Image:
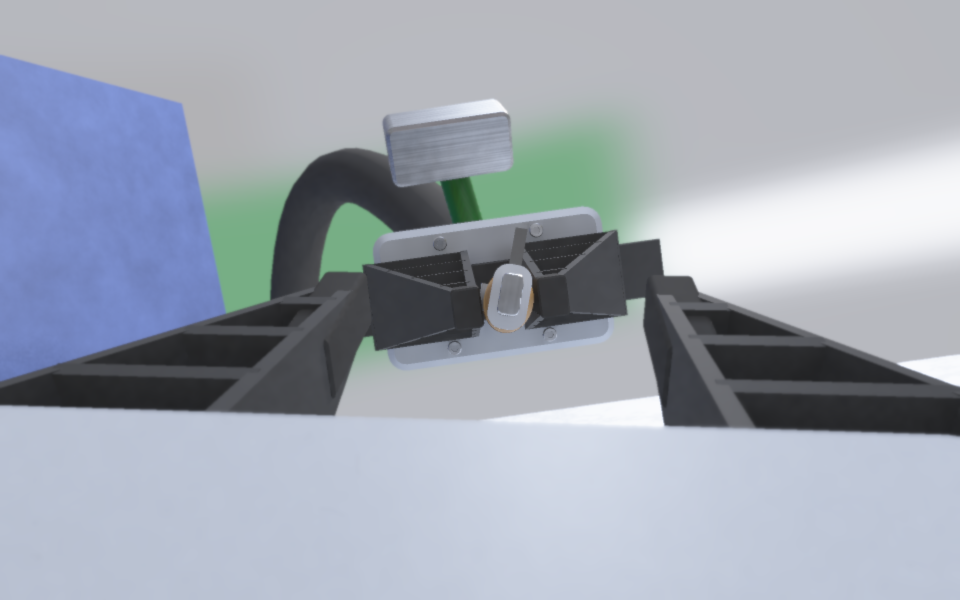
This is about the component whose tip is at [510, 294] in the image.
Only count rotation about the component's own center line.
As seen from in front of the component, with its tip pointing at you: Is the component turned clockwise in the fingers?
Yes

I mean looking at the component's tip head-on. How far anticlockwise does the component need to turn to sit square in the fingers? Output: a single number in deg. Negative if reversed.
+18

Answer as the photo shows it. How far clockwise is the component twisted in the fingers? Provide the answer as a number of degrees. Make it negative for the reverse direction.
+18
